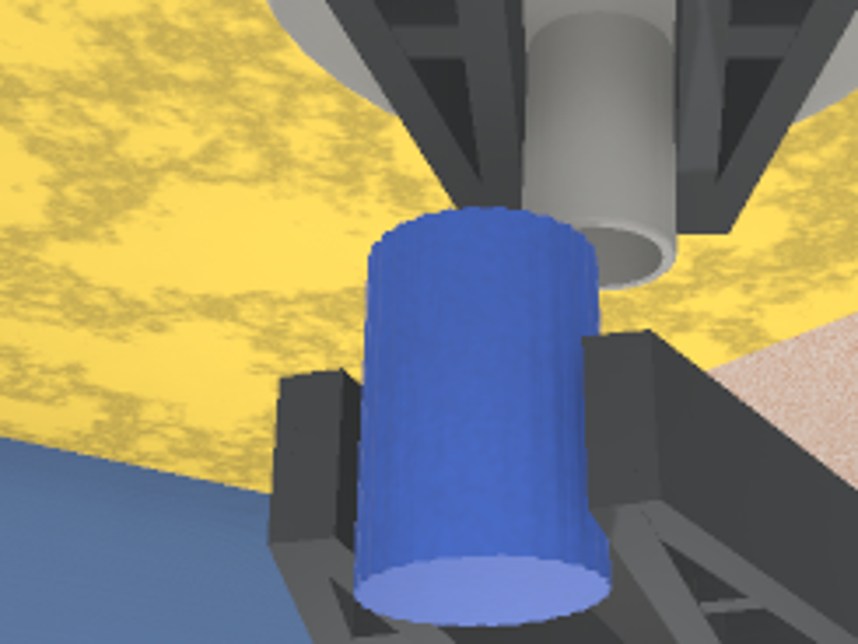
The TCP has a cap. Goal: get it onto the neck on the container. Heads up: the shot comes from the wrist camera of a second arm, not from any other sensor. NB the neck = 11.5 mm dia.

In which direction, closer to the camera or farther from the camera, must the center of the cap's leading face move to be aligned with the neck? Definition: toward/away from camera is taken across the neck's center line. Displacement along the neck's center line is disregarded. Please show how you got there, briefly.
Leading end at (483, 263), neck at (598, 257)
Gap along the axis ≈ 1.6 mm
Pushed straight on, it lands at (484, 243)
Its miss has a component of 11.8 px closer to the camera
Scale that way ≈ 6.35 px/mm
Offset = 11.8 / 6.35 = 1.9 mm
Answer: Farther
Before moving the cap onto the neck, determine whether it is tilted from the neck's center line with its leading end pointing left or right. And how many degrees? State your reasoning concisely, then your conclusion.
Leading end at (483, 263)
20 mm back along its center line: (483, 535)
If it were straight, that would be at (469, 536)
The difference has a component of 14.0 px right
At about 15.43 px/mm, that's 14.0 / 15.43 = 0.9 mm
Its rear end leans asin(0.9 / 20) = 3° that way, so its leading end points left
Answer: 3° left
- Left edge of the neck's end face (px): (520, 255)
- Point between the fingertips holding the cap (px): (460, 435)
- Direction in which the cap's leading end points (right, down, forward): [-0.05, -0.87, 0.50]
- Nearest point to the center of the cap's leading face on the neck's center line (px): (598, 277)
